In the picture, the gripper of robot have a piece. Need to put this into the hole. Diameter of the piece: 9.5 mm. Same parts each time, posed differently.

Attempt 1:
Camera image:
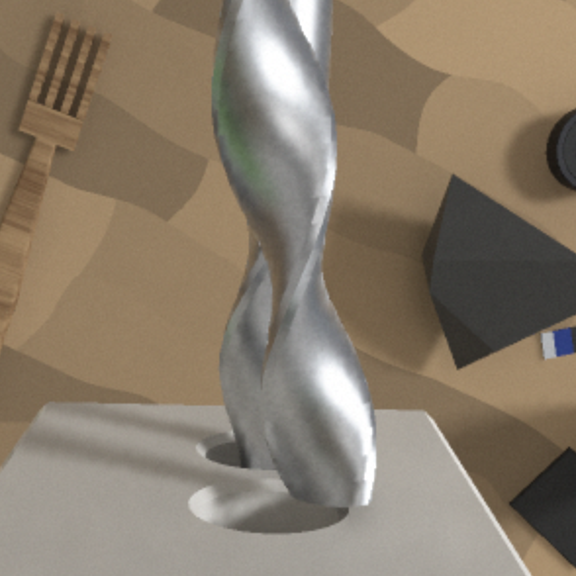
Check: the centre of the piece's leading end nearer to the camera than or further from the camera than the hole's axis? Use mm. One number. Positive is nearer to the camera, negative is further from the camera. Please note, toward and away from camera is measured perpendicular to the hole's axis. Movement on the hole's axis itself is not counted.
-0.5
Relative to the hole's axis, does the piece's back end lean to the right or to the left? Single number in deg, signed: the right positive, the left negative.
-11

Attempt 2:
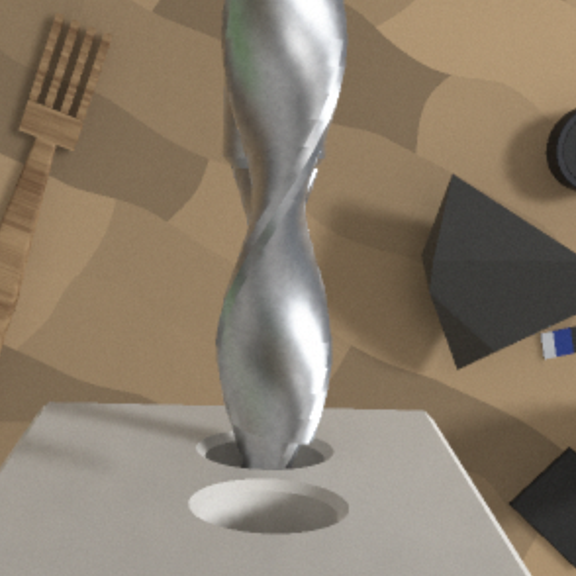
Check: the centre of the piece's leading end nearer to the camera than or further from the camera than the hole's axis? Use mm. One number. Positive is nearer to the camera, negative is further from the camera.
0.0
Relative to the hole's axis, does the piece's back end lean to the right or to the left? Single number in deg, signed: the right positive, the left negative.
0

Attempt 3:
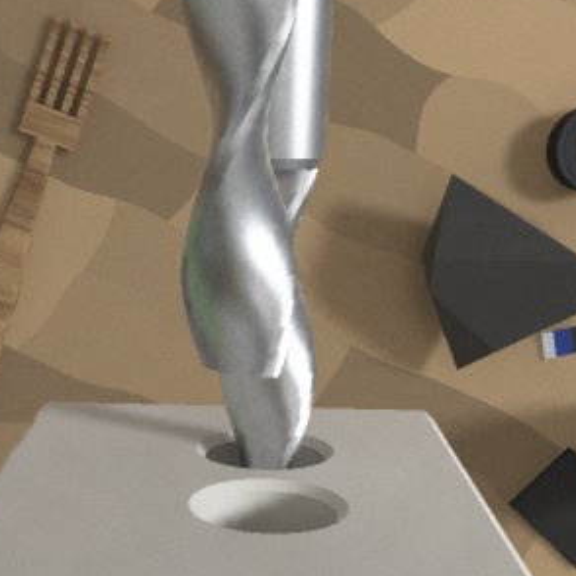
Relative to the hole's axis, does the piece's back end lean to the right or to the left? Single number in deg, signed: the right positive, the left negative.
-2

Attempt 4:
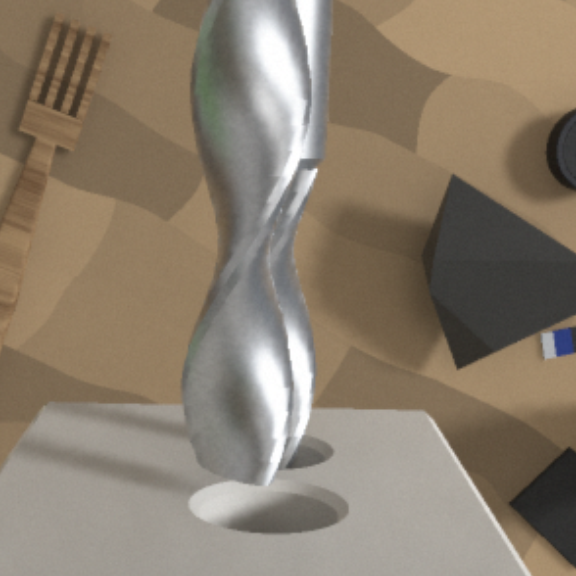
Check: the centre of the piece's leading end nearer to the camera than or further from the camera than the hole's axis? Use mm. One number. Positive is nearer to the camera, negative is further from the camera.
-1.7
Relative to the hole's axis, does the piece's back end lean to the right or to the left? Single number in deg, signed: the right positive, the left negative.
+1

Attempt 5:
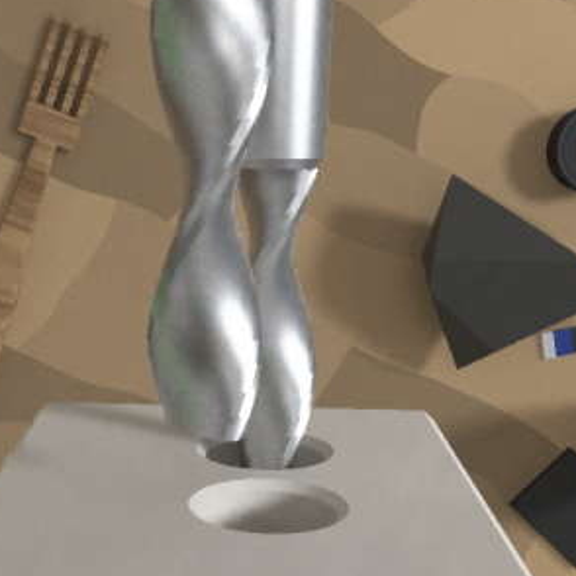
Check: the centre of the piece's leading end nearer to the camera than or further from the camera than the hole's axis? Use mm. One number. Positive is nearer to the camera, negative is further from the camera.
-0.7
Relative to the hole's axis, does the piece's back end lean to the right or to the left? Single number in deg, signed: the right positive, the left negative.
0
